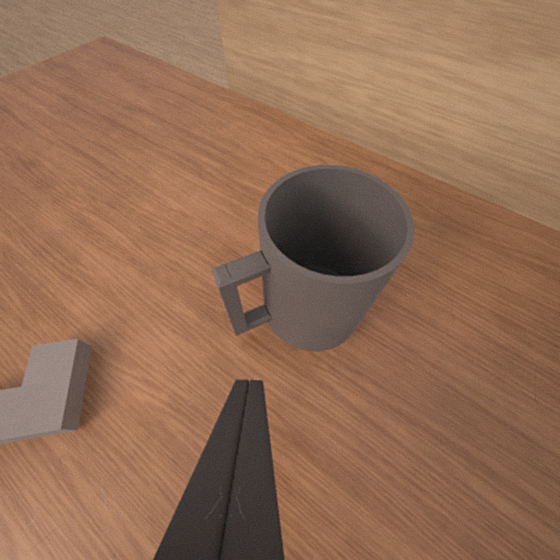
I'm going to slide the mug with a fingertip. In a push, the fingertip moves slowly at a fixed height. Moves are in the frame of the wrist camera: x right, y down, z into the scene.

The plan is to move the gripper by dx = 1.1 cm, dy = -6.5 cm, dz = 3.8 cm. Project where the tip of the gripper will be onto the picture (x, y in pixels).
(272, 260)

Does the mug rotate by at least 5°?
Yes.
